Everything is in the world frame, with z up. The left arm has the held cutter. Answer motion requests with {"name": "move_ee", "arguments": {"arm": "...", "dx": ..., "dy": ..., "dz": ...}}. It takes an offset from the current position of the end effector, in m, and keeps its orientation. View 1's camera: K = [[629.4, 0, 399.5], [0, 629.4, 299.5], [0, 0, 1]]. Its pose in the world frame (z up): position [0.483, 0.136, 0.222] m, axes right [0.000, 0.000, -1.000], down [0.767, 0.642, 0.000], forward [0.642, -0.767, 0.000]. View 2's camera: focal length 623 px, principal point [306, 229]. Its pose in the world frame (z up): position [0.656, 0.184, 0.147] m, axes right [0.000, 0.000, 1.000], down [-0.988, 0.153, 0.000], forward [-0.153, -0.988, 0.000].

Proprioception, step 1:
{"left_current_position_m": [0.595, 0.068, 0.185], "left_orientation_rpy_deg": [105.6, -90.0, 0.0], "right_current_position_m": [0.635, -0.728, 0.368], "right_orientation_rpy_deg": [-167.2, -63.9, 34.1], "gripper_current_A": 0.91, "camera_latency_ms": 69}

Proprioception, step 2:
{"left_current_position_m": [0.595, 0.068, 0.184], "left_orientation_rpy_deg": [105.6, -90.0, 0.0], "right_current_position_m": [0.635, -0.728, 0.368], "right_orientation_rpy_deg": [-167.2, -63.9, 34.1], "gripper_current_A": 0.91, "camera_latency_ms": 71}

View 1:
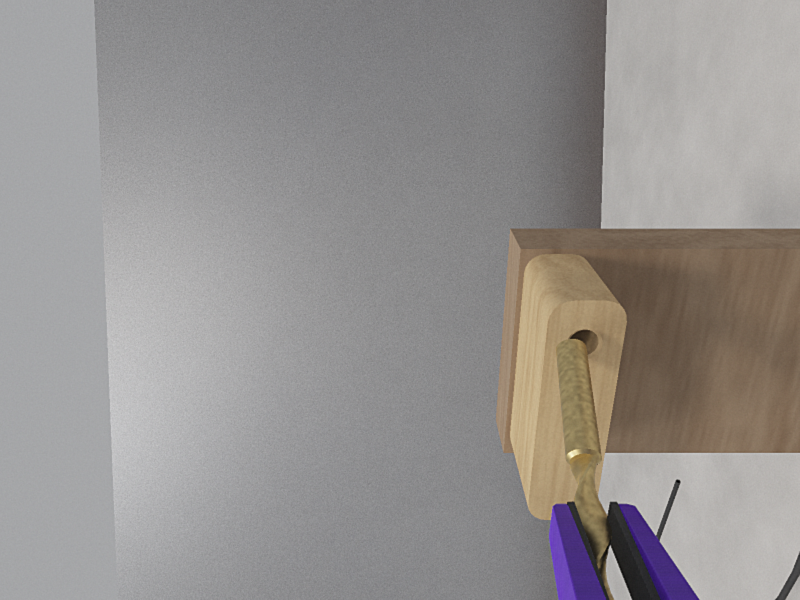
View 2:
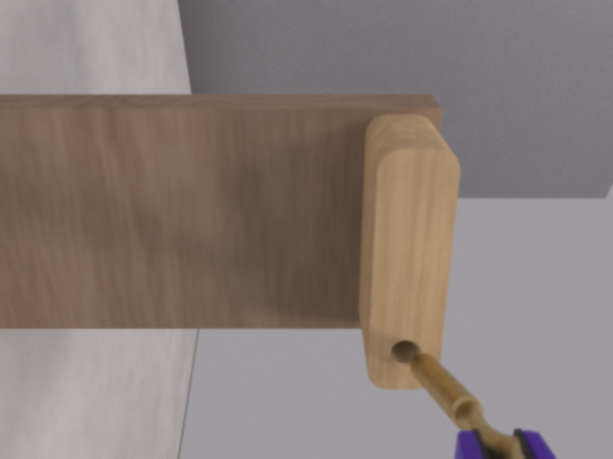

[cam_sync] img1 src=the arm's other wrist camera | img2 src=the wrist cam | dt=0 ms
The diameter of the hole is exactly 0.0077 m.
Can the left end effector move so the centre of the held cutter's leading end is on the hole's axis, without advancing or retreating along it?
{"name": "move_ee", "arguments": {"arm": "left", "dx": 0.001, "dy": 0.000, "dz": -0.004}}
